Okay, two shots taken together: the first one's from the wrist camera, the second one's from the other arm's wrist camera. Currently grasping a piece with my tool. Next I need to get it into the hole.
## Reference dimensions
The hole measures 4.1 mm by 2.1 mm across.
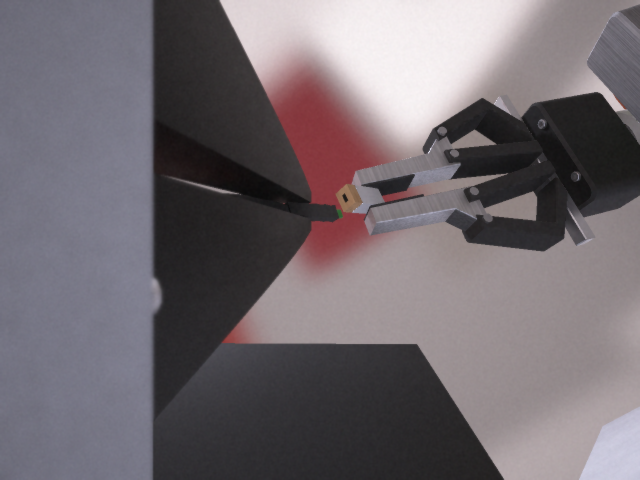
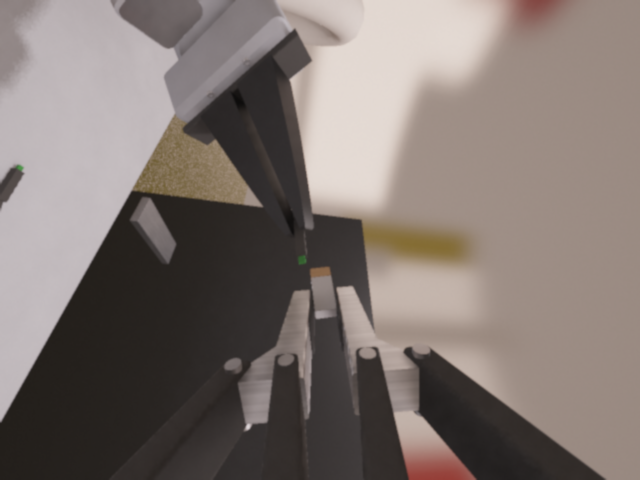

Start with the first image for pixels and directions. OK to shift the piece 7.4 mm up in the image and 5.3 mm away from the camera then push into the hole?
Not yet. Turn the piece 7° counterclockwise, as seen from its tail end. Then make that move, and slide it straight in.
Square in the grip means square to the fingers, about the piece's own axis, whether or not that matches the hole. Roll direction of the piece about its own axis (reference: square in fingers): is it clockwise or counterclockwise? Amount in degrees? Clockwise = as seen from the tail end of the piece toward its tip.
Hard to tell from this view: probably between 10° clockwise and 29° counterclockwise. I'd look again from closer, or from another side.
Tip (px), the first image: (340, 214)
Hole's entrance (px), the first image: (345, 197)
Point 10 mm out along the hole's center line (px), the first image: (330, 196)
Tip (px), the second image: (302, 263)
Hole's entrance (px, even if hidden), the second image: (319, 272)
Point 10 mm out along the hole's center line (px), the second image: (317, 257)
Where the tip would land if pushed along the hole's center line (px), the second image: (303, 274)
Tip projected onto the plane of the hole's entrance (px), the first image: (352, 214)
